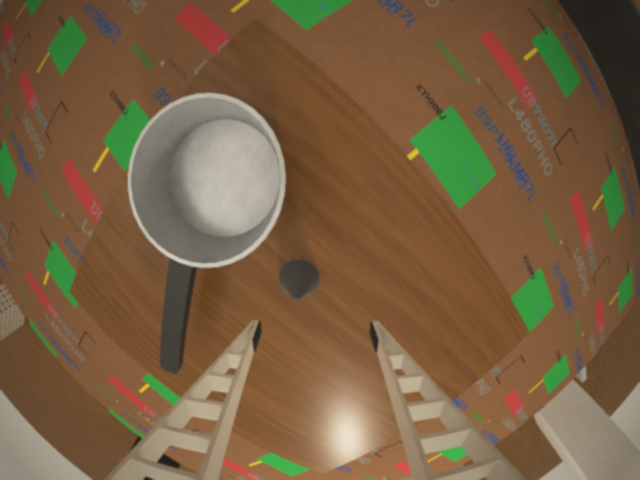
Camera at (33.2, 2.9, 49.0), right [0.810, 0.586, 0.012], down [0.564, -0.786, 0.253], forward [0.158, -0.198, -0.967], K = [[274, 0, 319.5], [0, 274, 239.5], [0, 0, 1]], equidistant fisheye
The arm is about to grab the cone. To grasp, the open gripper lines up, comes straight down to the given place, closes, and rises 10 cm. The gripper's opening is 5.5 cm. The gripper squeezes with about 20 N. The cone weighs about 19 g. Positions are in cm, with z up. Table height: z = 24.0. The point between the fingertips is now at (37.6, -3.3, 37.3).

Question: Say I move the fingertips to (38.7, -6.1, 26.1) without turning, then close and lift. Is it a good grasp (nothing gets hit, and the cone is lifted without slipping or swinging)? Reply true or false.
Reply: true
